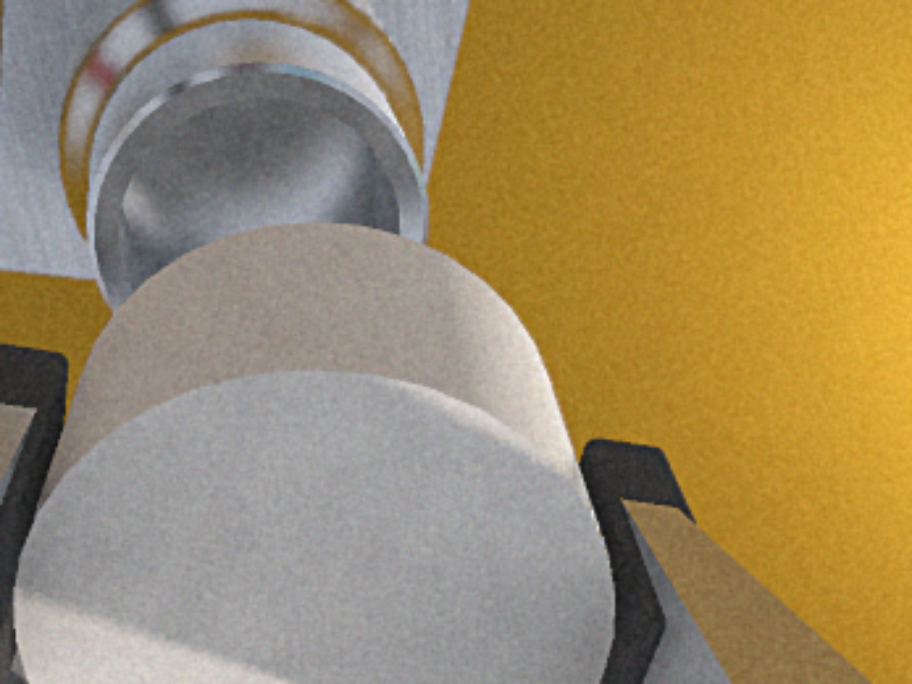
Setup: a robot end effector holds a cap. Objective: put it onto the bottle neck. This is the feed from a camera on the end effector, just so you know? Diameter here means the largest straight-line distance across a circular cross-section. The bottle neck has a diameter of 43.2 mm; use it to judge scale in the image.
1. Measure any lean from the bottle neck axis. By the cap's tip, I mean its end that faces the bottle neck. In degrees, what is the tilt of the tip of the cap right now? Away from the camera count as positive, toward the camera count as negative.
+3°
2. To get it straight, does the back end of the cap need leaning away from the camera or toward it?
Away from the camera
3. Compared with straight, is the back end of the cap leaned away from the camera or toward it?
Toward the camera
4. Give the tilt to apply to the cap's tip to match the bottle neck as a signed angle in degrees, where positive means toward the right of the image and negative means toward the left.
-6°
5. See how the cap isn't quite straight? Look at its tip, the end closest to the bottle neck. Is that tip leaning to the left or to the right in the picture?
Right
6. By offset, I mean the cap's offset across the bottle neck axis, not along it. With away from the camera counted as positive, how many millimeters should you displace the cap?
-6 mm
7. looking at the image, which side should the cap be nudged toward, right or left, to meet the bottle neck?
left
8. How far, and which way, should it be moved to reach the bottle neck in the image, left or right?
1 mm left
